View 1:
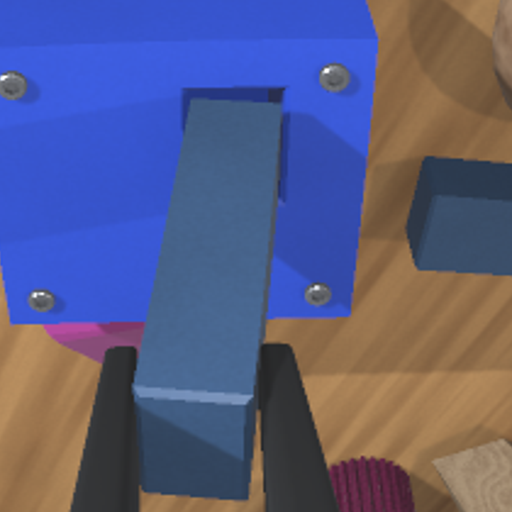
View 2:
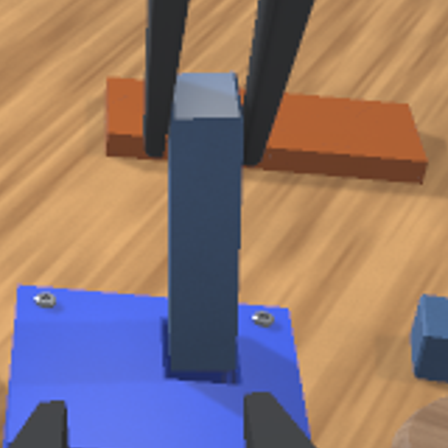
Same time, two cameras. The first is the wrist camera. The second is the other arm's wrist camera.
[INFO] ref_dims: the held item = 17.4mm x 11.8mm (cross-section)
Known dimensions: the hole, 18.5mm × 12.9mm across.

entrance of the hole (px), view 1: (235, 148)
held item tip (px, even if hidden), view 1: (236, 150)
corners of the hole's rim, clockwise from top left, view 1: (187, 92), (285, 91), (280, 201), (189, 203)
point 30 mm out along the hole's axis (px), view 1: (247, 297)
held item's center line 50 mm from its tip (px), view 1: (195, 437)
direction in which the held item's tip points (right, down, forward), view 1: [0.13, -0.73, 0.67]
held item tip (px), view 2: (201, 345)
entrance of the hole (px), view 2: (200, 350)
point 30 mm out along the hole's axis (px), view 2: (224, 211)
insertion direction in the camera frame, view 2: [-0.09, 0.80, 0.59]
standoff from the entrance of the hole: 1.0 mm
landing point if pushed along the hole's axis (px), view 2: (200, 349)
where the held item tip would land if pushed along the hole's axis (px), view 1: (235, 146)
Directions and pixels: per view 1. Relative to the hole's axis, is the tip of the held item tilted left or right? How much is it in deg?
right, 7.6°
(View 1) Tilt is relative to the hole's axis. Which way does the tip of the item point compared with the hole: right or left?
Right
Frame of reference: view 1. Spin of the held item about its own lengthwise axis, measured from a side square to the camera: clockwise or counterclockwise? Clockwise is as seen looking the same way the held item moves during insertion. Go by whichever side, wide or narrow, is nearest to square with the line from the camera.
counterclockwise
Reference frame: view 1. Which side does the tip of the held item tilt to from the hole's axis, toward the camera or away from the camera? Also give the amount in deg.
toward, 0.7°
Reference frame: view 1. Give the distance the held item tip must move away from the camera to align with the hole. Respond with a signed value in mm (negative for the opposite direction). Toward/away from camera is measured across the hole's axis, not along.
0.4
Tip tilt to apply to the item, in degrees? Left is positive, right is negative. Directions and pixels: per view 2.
+7.3°
